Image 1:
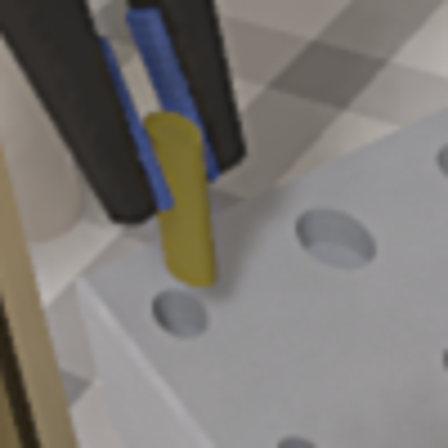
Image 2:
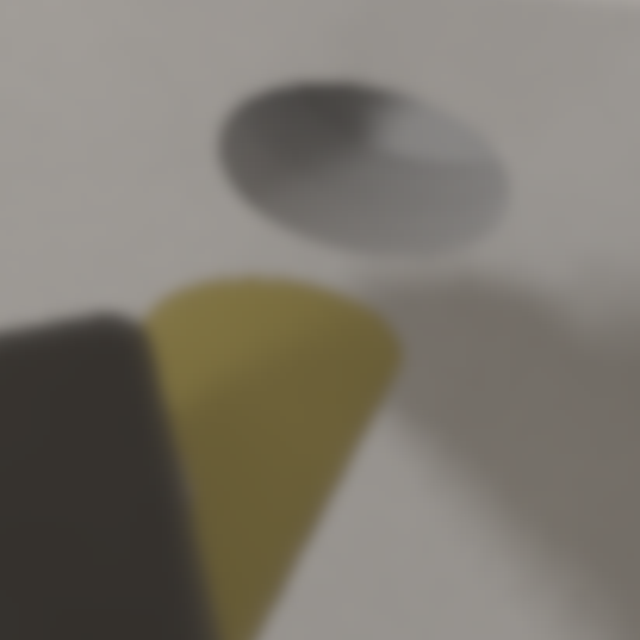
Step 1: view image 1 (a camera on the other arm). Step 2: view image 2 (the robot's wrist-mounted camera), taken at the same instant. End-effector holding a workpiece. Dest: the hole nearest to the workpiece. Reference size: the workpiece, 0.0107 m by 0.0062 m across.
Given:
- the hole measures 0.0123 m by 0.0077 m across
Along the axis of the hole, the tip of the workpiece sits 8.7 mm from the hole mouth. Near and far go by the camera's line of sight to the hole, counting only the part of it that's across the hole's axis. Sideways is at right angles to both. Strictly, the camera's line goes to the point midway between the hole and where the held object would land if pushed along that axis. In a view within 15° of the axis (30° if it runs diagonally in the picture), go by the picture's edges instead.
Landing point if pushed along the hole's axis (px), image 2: [343, 228]

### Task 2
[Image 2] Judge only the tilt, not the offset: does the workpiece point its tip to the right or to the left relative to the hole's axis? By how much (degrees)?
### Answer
1° left
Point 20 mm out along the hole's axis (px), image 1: [161, 217]
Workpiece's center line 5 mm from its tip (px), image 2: [223, 424]
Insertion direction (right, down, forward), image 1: [0.08, 0.75, 0.66]
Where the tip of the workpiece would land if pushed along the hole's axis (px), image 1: [198, 309]

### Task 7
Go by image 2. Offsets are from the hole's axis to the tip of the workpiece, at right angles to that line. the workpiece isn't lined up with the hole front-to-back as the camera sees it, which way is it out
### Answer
back, away from the camera

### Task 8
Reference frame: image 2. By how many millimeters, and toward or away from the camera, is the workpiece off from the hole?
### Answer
2.8 mm away from the camera.
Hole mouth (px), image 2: [361, 169]
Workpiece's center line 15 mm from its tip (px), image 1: [180, 191]
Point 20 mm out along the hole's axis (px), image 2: [177, 456]

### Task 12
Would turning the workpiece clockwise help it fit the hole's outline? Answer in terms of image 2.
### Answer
Yes.

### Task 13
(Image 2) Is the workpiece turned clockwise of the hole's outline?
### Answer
No.
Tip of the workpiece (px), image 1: [190, 268]
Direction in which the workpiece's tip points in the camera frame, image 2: [0.31, -0.36, 0.88]
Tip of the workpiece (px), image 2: [269, 346]
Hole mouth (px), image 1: [180, 313]

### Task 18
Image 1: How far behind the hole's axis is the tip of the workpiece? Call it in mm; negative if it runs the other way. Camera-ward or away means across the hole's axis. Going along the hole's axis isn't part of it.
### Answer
0.2

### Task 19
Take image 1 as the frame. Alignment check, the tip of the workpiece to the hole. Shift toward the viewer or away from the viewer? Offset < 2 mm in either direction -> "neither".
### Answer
neither
